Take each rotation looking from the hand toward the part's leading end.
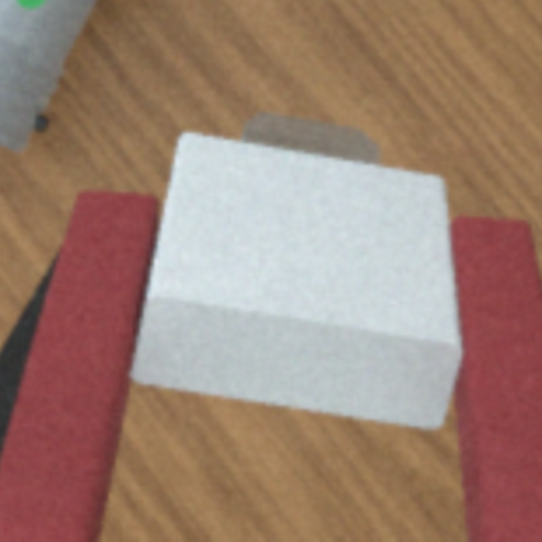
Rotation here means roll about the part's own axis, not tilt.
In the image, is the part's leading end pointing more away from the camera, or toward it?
Away
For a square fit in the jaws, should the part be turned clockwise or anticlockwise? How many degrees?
Anticlockwise, 7°
